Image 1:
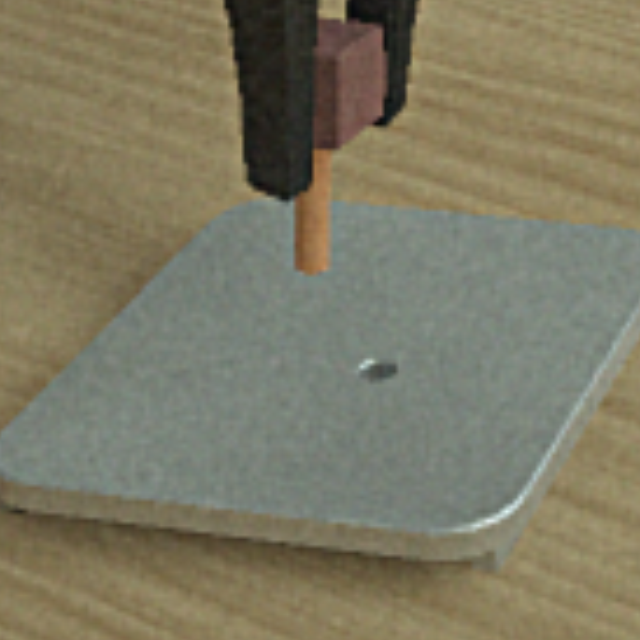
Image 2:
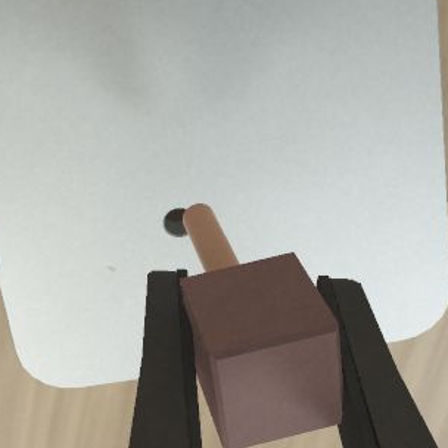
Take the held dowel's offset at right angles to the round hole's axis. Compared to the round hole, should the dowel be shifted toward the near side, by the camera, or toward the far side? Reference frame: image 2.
Toward the far side, 8.2 mm.

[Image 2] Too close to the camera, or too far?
Too close.

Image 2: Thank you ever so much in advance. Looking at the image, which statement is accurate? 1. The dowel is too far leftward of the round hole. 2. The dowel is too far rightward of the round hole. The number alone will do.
2

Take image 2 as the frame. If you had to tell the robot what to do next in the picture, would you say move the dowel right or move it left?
I'd say move it left.

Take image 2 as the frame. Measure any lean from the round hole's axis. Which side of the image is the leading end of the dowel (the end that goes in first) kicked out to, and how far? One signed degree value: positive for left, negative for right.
7°

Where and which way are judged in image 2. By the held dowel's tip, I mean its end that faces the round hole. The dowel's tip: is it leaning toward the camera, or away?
toward
